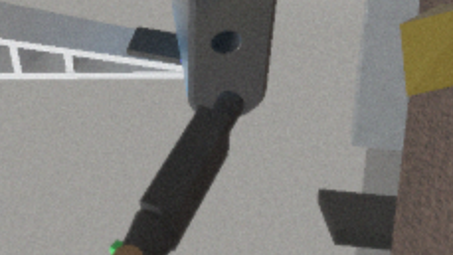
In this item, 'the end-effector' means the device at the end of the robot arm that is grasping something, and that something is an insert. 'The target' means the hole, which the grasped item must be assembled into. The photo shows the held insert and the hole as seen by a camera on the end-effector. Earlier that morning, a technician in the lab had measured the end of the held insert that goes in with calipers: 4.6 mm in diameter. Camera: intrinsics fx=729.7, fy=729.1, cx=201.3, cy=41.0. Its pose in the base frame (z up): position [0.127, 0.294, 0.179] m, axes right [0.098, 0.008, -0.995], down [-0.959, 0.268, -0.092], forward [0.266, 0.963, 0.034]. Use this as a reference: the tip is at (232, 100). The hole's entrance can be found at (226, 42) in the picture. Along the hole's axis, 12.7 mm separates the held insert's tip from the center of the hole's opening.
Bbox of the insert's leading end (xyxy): [219, 90, 245, 111]
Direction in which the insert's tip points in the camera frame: [0.42, -0.61, 0.67]
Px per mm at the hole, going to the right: 5.8
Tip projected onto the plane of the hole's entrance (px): (219, 47)
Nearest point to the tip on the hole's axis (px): (239, 95)
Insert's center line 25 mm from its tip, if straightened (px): (262, 234)
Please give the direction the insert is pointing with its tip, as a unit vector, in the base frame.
[0.80, 0.49, -0.34]
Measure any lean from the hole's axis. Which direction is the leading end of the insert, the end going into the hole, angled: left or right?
right
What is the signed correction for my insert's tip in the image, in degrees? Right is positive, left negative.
-32.1°
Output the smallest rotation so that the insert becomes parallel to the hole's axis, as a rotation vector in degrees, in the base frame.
[17, -28, 1]
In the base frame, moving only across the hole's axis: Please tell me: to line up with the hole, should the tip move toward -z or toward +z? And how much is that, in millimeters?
-z, 1 mm
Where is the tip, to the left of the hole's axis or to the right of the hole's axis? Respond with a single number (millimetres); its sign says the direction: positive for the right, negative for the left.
-1
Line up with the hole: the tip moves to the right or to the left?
Right
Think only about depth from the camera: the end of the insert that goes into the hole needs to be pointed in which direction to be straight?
Toward the camera
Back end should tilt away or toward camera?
away
